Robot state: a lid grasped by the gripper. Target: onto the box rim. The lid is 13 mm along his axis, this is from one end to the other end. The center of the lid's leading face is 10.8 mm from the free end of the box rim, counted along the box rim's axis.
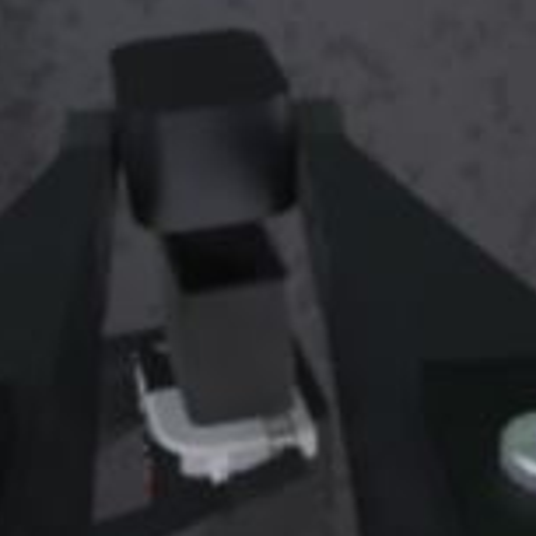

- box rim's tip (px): (219, 248)
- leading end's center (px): (204, 178)
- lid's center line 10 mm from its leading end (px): (196, 94)
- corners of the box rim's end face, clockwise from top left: (154, 219), (253, 205), (293, 280), (180, 297)
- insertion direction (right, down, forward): [0.07, 0.96, 0.28]
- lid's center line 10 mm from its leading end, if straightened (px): (199, 94)
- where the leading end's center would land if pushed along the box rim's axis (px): (210, 265)

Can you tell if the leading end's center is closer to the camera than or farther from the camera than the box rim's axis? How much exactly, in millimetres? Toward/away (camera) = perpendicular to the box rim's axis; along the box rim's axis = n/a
closer, 3.8 mm

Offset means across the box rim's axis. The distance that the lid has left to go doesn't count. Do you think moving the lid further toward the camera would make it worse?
Yes

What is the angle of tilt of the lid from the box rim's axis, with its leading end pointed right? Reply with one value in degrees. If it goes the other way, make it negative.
1.5

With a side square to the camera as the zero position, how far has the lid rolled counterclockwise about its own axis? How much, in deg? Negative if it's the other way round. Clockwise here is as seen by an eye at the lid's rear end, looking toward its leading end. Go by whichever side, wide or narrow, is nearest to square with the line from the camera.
6.2

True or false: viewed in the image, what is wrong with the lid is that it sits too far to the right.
False

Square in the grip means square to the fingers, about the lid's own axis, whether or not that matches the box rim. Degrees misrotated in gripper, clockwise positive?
-7.2°

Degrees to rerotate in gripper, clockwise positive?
+7.2°

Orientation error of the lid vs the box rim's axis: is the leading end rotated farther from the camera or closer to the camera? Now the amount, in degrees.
farther, 0.4°
